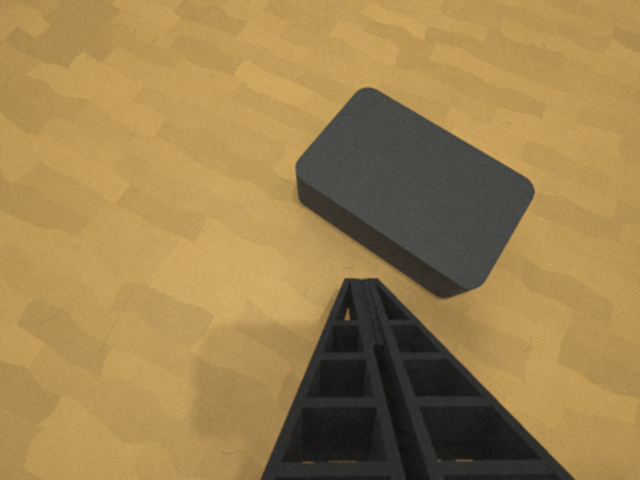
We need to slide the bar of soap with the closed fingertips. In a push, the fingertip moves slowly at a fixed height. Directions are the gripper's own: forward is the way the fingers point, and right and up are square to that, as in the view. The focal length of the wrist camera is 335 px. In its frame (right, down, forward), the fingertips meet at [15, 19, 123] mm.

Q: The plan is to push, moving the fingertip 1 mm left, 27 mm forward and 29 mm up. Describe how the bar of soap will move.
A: It slides, and turns clockwise by about 20° (seen from above).

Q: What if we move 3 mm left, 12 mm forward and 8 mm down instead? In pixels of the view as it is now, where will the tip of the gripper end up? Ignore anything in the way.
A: [349, 290]
